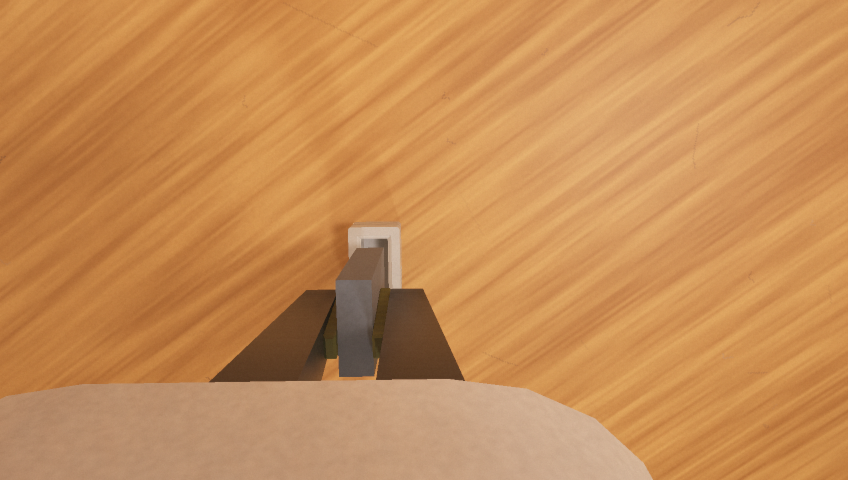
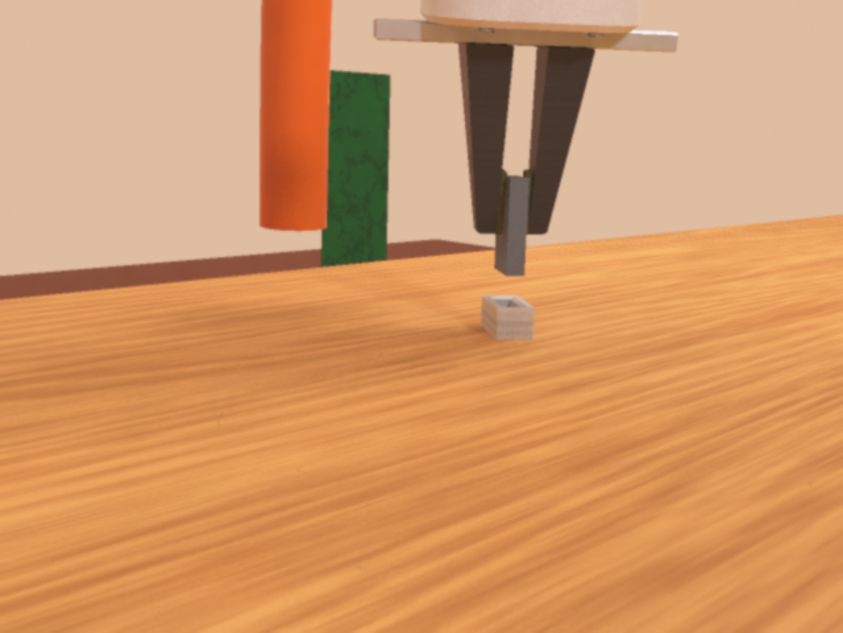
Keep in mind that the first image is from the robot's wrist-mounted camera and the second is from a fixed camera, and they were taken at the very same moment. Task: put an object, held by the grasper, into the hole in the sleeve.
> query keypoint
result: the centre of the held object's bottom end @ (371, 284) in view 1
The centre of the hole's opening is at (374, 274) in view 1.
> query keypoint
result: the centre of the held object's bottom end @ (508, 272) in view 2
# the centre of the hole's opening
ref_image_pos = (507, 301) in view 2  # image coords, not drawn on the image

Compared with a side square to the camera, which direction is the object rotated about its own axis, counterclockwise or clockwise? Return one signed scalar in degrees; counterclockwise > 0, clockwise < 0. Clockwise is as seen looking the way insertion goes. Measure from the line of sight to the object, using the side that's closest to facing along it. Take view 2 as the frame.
14
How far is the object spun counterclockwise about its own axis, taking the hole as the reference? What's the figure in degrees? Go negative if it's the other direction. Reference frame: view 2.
0
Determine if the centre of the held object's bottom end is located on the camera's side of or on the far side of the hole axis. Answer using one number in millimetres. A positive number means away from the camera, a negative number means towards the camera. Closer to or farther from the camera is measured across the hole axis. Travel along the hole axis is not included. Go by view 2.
-0.1
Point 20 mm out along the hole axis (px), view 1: (367, 295)
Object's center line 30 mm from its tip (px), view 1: (356, 324)
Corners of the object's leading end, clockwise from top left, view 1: (356, 247), (383, 247), (385, 321), (359, 321)
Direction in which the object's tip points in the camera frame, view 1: [-0.01, -0.16, 0.99]
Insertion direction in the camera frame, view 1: [-0.01, -0.16, 0.99]
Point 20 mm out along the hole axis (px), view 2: (510, 244)
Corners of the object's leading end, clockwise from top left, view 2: (494, 268), (511, 268), (524, 276), (505, 276)
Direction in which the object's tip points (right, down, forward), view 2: [-0.03, 0.98, 0.19]
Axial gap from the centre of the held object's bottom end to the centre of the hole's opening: 10.3 mm
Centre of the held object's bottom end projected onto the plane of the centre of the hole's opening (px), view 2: (507, 301)
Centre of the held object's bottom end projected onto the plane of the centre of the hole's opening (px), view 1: (374, 275)
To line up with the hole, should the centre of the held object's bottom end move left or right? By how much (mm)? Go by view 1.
0.0 mm
